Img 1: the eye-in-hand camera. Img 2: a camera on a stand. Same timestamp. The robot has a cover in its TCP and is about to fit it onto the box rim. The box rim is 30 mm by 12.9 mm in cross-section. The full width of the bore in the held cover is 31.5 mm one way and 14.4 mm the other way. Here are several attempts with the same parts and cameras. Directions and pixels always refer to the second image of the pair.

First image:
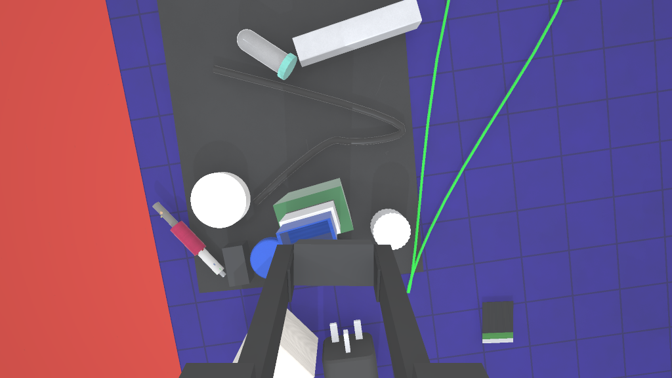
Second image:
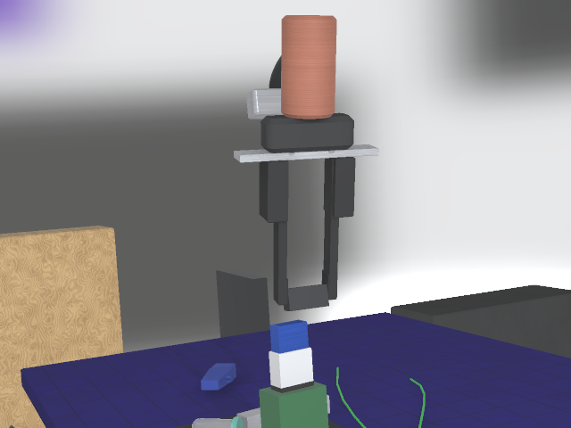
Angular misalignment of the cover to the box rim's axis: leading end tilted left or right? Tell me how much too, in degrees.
3 degrees right
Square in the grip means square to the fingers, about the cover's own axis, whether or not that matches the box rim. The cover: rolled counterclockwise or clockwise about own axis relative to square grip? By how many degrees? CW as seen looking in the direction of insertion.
0 degrees
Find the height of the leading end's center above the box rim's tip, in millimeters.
12.3

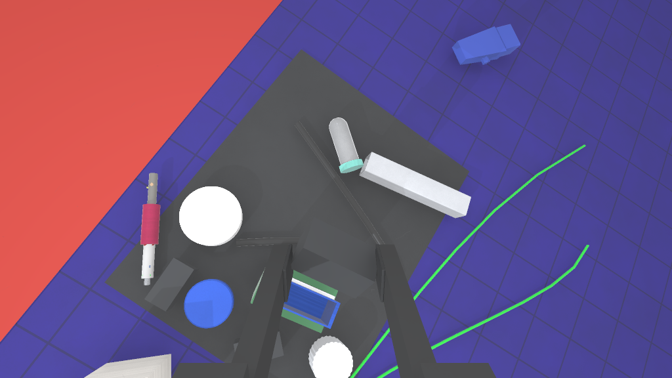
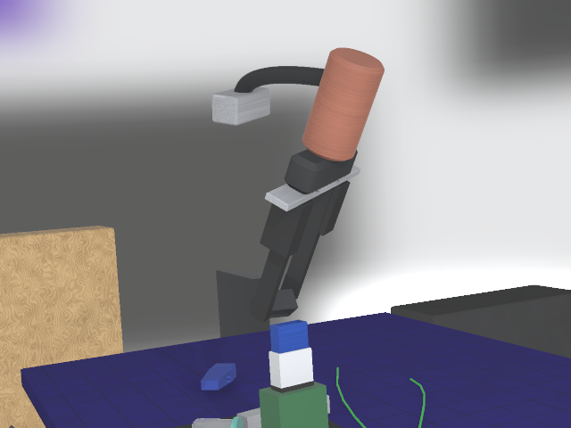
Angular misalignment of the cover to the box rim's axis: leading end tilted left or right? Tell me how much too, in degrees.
13 degrees right
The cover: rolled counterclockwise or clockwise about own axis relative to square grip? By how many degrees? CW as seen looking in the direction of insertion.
14 degrees clockwise
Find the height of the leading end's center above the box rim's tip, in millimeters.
5.8

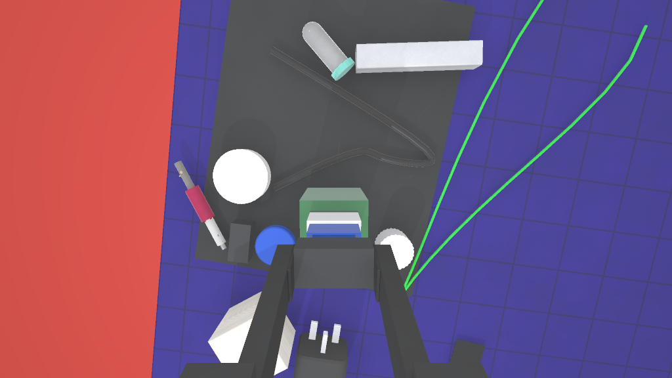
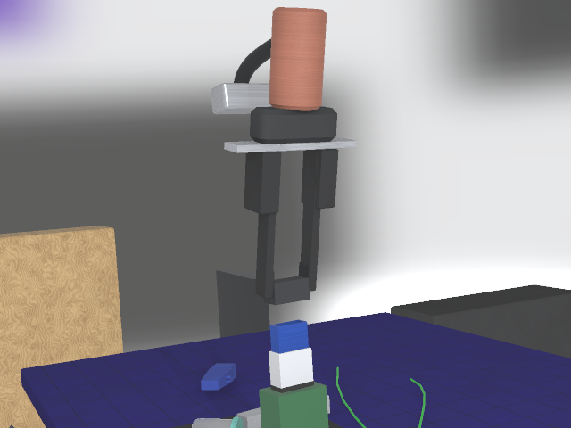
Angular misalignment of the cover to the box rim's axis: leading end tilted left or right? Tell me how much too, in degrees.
0 degrees
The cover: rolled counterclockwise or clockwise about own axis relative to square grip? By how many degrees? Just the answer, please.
0 degrees
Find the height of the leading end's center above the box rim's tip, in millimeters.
19.2
